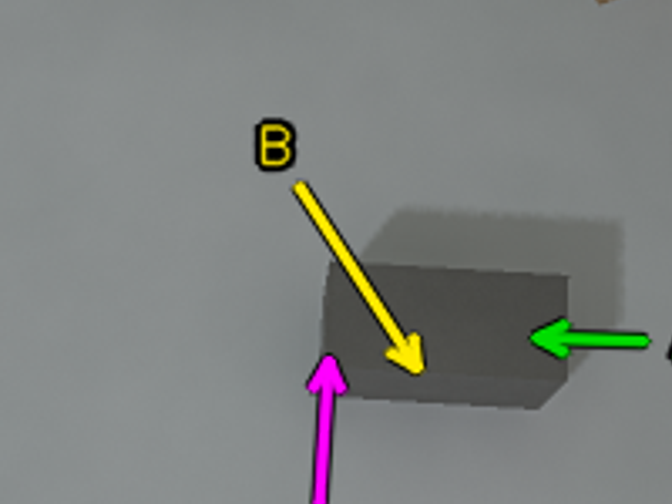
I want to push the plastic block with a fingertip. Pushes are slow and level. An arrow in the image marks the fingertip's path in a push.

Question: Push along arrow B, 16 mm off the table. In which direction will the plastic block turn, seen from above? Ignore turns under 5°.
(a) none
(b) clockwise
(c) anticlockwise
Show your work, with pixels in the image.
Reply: The push goes from (299, 187) to (417, 368).
In the image, it goes mostly down.
The center of mass is at (437, 338).
The push's line passes left of the center of mass.
Pushing down, left of the center of mass, turns it counterclockwise.
Answer: c
